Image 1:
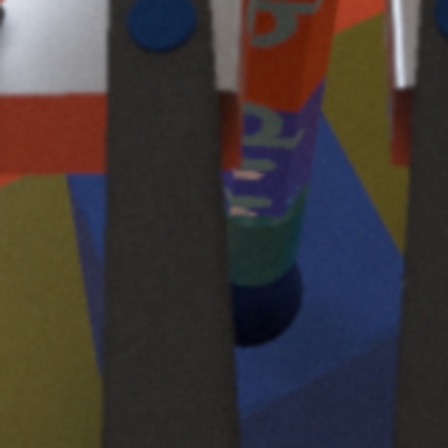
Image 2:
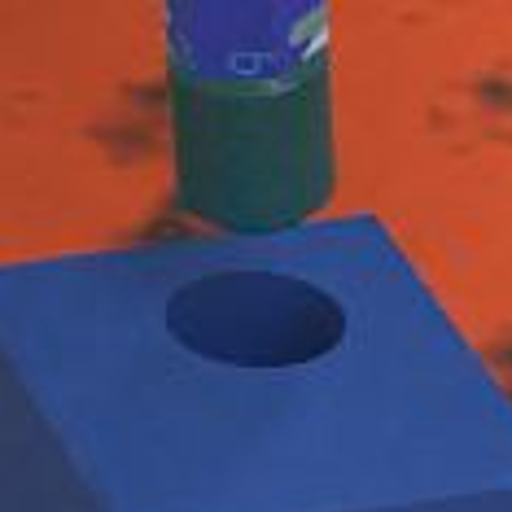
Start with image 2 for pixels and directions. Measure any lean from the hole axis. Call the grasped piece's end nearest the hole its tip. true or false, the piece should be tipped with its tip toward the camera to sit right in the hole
true
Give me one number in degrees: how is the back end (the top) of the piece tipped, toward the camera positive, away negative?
+4°
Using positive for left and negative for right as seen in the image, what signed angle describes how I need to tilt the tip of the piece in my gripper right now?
6°
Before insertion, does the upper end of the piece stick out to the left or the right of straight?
left
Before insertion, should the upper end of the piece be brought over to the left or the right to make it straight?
right
